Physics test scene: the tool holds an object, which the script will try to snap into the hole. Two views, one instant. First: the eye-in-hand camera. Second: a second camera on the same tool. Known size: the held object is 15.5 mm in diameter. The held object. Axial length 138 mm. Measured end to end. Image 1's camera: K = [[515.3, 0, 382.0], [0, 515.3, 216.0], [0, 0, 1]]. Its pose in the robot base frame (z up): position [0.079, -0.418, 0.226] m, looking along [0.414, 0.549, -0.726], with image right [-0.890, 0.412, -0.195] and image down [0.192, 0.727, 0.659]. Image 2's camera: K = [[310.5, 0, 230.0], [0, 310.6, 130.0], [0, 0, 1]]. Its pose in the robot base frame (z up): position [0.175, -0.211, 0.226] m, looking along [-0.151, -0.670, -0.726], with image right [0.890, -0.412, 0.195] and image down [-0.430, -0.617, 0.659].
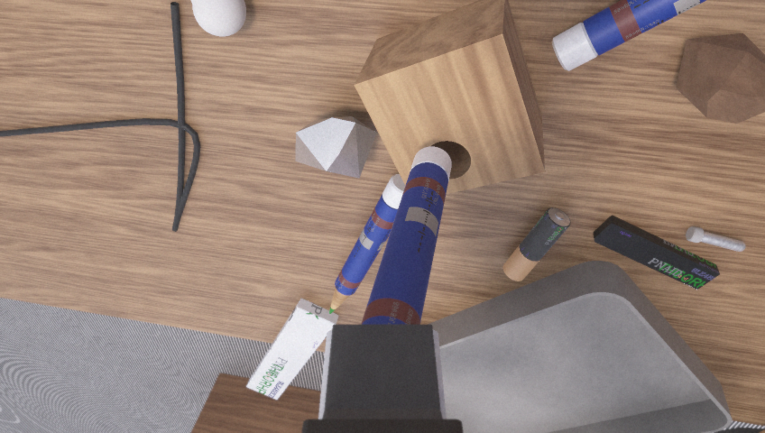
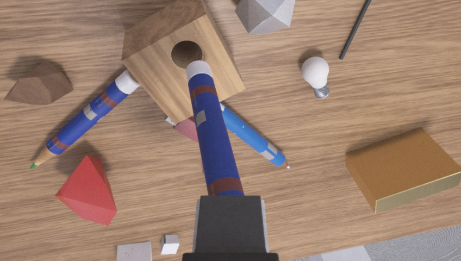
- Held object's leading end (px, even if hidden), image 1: (432, 162)
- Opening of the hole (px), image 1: (447, 160)
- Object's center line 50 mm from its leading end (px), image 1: (413, 237)
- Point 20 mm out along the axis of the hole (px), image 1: (442, 189)
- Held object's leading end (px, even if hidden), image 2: (197, 69)
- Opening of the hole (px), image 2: (186, 55)
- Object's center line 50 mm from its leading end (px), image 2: (210, 127)
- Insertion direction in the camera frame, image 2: [-0.20, -0.66, 0.73]
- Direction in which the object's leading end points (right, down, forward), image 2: [-0.21, -0.73, 0.65]
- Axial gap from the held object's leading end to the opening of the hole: 10.1 mm
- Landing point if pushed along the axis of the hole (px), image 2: (196, 61)
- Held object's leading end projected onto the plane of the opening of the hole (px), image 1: (435, 148)

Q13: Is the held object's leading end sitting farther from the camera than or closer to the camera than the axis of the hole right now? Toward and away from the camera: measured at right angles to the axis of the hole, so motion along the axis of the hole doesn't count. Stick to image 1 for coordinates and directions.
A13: Closer

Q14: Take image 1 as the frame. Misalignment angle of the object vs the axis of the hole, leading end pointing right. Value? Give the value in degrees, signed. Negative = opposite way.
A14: 1.1

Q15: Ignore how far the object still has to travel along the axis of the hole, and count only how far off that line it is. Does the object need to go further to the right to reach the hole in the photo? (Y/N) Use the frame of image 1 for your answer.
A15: Y

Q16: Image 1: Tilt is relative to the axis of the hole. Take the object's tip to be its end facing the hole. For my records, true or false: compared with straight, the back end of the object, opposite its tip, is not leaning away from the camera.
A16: True
